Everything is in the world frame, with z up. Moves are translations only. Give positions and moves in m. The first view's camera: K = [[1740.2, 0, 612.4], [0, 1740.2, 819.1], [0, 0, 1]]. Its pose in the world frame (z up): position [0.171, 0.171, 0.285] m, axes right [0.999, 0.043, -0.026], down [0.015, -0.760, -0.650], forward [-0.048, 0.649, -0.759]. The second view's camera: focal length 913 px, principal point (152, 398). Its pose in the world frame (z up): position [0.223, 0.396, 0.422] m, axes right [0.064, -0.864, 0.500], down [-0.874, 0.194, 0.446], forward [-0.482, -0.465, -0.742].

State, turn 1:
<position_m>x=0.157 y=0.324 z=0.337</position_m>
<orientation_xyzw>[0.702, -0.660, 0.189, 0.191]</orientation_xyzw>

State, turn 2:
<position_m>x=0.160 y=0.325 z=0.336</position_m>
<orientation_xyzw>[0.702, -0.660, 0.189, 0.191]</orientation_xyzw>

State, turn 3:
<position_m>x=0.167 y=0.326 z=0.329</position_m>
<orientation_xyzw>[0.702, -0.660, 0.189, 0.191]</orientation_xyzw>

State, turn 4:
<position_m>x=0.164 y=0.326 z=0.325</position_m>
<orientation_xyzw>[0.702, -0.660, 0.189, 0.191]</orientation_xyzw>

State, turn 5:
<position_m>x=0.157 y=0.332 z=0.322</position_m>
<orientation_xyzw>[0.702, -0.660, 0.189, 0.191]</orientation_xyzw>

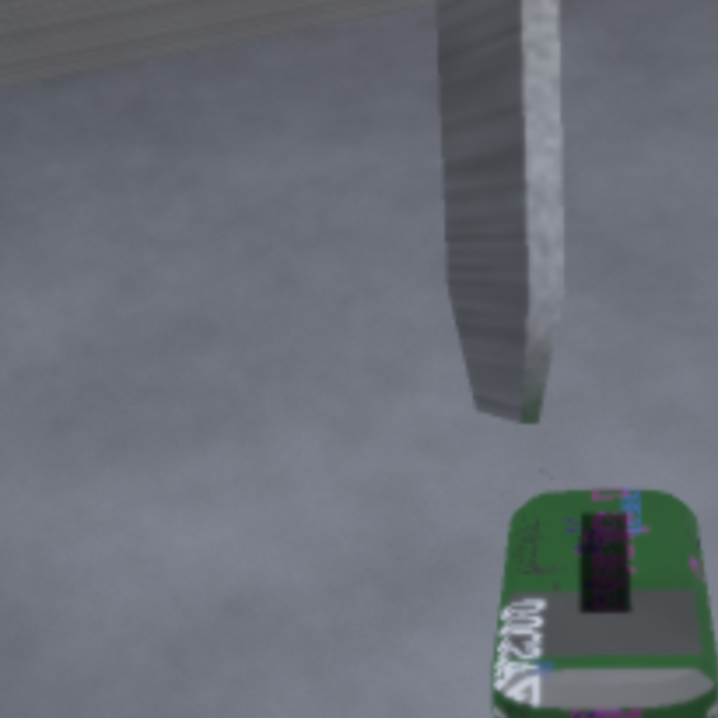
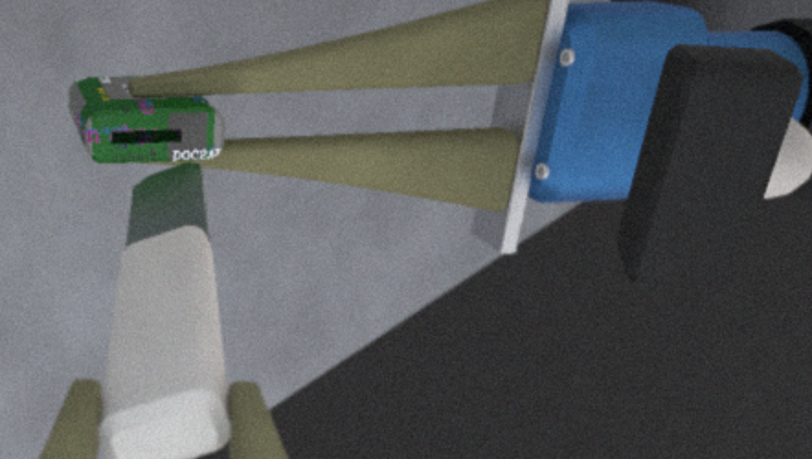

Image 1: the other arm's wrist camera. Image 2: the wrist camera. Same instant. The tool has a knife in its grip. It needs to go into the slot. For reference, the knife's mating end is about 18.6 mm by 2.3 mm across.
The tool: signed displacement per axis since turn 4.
x=-0.007 y=0.006 z=-0.003

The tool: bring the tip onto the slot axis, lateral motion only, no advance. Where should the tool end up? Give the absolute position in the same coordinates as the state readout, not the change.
x=0.163 y=0.336 z=0.321

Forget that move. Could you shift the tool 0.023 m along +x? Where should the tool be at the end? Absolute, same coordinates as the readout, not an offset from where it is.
x=0.180 y=0.332 z=0.322
